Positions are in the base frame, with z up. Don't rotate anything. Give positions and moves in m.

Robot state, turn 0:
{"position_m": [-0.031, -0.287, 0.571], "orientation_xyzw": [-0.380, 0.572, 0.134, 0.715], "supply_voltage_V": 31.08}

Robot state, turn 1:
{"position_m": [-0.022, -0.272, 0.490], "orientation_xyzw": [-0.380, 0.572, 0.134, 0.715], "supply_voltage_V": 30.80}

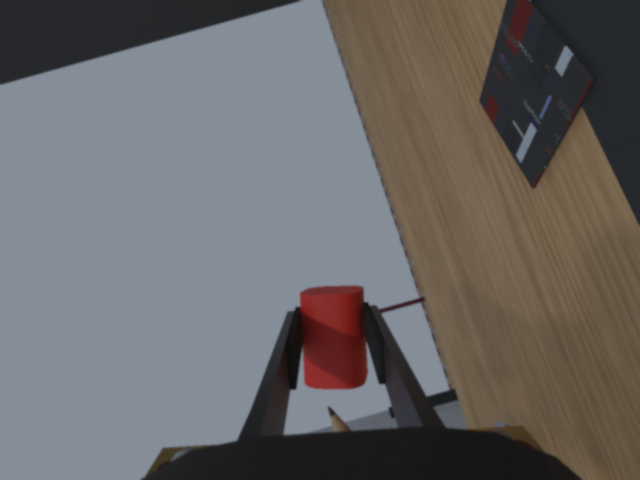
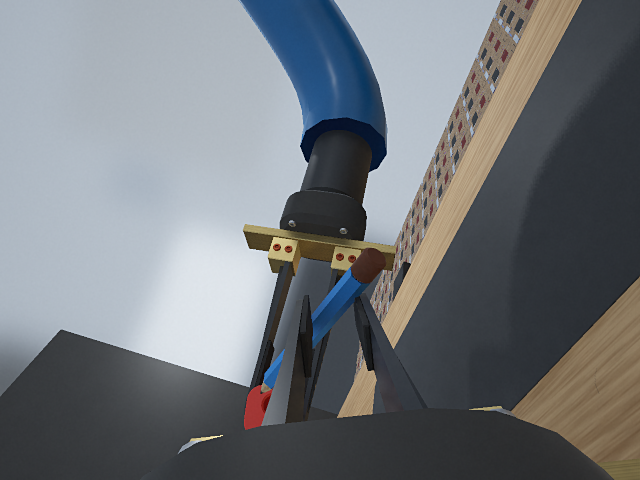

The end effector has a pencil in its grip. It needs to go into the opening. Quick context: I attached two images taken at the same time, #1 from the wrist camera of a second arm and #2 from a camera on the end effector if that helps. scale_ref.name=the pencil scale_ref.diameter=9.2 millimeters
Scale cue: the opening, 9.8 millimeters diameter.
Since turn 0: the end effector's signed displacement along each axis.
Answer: [0.009, 0.015, -0.081]
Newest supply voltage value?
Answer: 30.80 V
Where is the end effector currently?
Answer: [-0.022, -0.272, 0.490]
